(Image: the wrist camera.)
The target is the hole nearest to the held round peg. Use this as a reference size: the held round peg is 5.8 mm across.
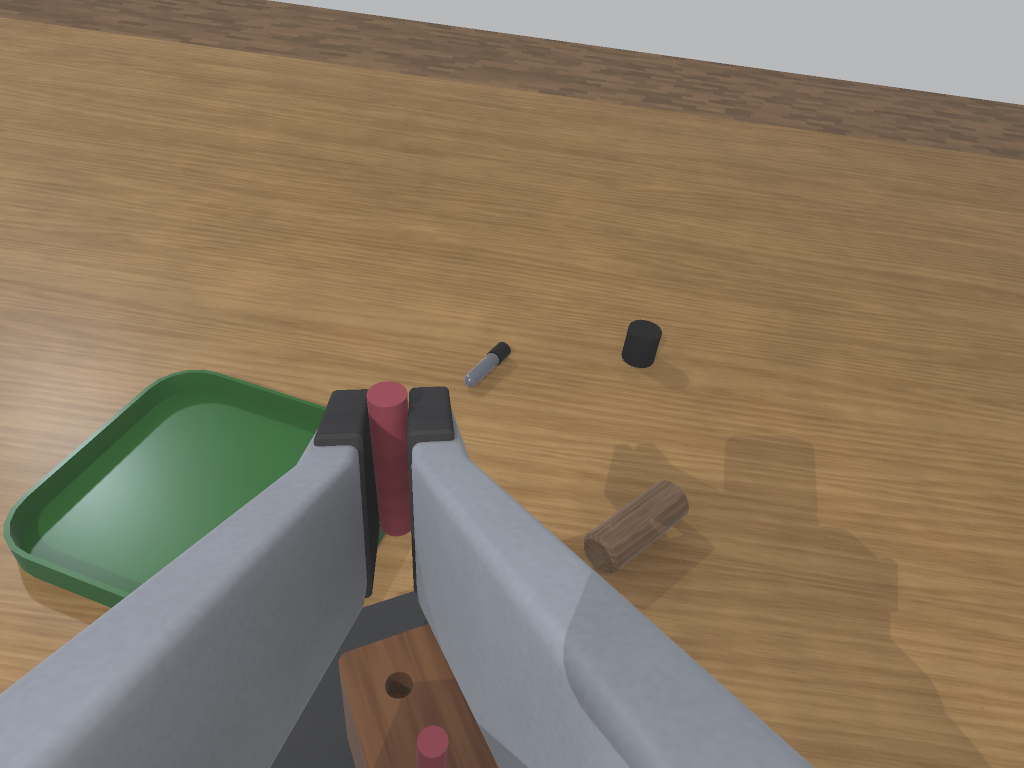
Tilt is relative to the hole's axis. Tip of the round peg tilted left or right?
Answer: Right
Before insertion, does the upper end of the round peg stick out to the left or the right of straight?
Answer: left
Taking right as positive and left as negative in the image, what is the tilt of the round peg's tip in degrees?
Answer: 3°
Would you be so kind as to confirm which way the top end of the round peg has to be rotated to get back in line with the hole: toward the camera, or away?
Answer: Toward
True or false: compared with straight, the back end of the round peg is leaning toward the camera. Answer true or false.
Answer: false
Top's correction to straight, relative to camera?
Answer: 3° toward the camera.
